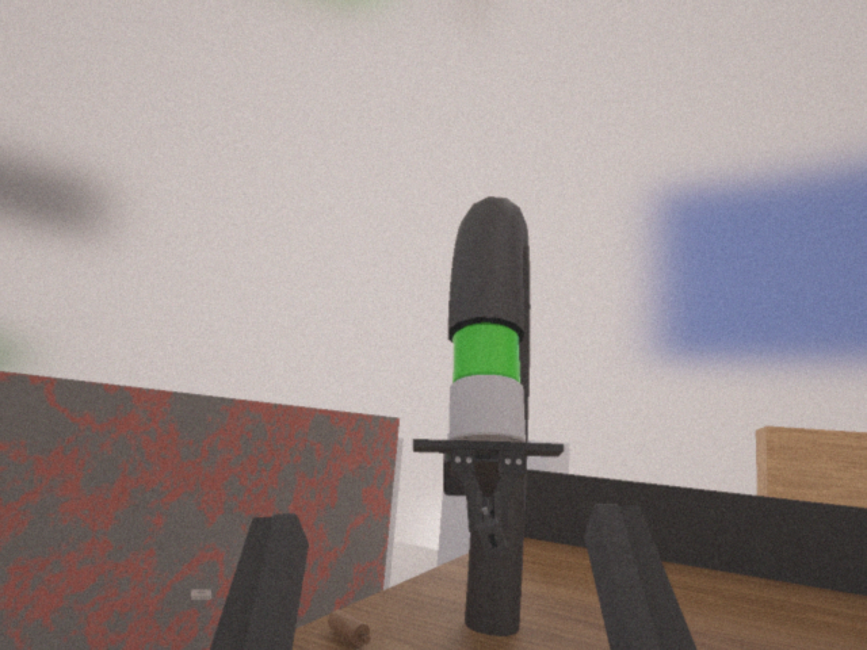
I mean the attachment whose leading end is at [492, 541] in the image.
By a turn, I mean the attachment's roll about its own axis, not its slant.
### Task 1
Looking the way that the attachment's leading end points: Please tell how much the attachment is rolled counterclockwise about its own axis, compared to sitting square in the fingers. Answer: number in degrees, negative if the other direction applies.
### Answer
-22
